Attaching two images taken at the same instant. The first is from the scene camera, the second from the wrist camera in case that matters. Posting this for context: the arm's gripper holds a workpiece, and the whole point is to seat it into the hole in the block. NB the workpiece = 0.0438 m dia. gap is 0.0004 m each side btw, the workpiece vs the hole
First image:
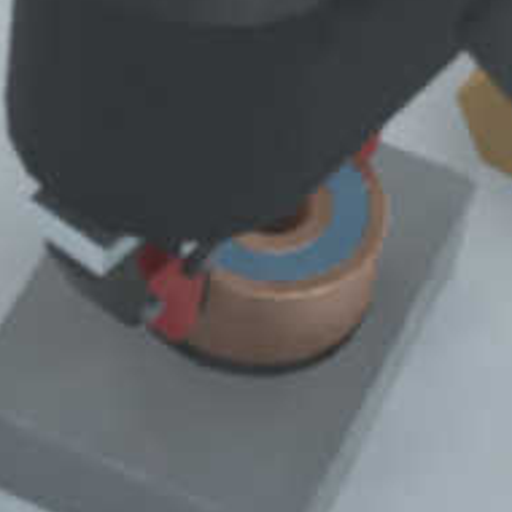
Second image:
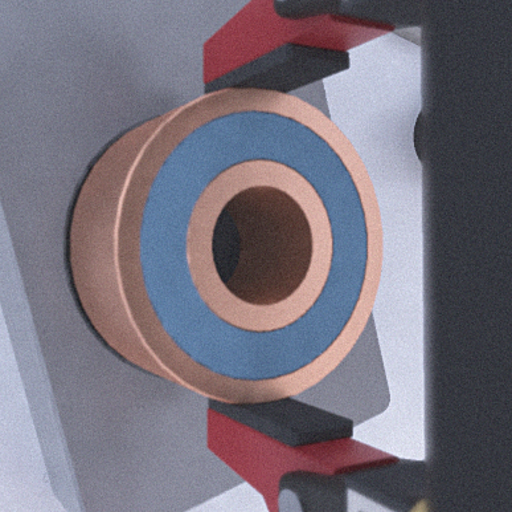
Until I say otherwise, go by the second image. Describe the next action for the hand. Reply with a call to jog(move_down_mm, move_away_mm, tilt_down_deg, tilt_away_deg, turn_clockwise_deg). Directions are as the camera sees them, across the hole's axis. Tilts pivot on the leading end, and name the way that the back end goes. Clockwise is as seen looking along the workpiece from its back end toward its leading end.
jog(0.0, 0.8, 0, 0, 0)
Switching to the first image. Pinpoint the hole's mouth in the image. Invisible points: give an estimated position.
[248, 276]
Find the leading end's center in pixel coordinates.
[253, 267]
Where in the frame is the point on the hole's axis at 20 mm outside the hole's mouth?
[260, 209]
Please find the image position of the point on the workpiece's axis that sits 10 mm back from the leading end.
[260, 234]
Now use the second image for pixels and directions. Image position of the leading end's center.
[197, 246]
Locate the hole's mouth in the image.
[192, 246]
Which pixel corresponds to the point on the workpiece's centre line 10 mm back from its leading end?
[228, 246]
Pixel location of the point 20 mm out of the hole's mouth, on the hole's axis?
[256, 244]
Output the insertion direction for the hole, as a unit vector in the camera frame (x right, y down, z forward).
[-0.43, 0.01, 0.90]
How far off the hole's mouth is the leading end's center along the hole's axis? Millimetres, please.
3.5 mm
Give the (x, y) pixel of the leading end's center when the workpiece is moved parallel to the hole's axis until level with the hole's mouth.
[188, 246]
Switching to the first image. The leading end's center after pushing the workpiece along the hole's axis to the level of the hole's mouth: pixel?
[251, 279]
